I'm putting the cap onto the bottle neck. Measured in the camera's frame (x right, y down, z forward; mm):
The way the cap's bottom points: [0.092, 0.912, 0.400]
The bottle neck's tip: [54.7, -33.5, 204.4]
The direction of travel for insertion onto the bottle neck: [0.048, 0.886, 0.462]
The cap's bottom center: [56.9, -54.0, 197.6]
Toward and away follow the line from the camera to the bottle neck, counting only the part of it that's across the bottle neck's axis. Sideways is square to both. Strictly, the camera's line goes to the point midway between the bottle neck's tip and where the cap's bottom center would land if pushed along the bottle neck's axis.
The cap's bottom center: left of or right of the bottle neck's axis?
Right

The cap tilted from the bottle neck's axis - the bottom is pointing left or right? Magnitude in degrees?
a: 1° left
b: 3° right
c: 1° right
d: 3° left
b

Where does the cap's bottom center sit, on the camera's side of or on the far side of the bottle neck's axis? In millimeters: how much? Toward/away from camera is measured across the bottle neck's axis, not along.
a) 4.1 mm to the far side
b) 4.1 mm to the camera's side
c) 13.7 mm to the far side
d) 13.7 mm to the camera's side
a

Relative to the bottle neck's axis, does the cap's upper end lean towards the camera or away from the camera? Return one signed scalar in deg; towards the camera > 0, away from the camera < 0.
-3
